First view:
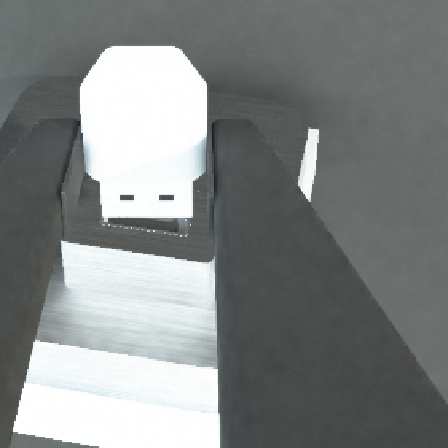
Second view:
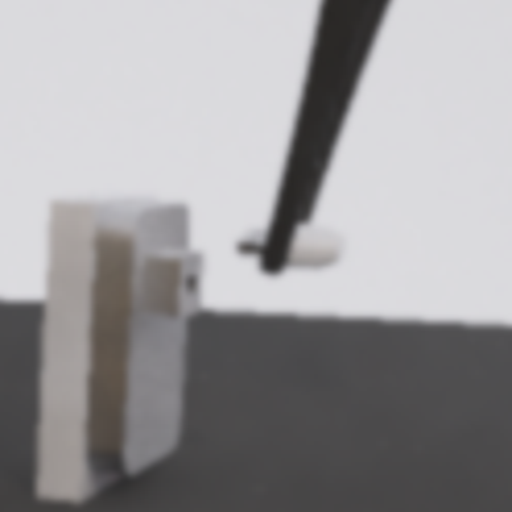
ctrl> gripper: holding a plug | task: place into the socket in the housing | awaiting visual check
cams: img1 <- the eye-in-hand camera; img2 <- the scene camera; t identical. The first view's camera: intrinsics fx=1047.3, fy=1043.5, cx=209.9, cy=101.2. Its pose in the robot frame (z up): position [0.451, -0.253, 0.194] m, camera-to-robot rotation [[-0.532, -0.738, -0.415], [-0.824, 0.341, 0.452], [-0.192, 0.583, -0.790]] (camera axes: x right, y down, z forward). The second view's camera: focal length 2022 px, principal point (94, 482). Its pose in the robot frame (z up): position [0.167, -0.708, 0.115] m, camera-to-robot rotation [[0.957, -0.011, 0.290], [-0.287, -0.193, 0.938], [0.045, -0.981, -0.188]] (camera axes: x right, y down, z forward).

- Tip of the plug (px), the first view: (147, 208)
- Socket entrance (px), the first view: (146, 218)
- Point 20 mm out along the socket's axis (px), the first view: (143, 129)
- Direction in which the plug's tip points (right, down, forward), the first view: [-0.01, 0.80, 0.60]
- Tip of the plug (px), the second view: (241, 242)
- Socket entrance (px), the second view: (192, 284)
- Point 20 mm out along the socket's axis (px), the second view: (259, 289)
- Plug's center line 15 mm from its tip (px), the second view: (293, 246)
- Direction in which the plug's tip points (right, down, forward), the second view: [-0.96, -0.10, 0.27]
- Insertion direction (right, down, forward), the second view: [-0.96, -0.10, 0.27]
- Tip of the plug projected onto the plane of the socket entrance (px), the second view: (191, 239)
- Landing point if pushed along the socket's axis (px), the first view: (150, 273)
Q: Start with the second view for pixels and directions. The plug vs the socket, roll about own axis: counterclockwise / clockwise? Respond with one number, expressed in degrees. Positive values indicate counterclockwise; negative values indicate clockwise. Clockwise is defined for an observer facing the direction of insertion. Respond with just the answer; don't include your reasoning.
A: 12
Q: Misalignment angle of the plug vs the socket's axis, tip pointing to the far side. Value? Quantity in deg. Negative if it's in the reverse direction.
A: 0
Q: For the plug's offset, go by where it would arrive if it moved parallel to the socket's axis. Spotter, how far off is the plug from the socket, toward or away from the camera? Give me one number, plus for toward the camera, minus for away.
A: +4.9 mm
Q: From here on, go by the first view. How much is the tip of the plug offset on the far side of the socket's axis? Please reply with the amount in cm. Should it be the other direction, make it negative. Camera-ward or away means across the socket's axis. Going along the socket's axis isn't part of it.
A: -1.36
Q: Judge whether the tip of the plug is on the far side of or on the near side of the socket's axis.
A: Near side
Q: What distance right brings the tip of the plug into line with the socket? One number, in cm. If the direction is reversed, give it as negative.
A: -0.02
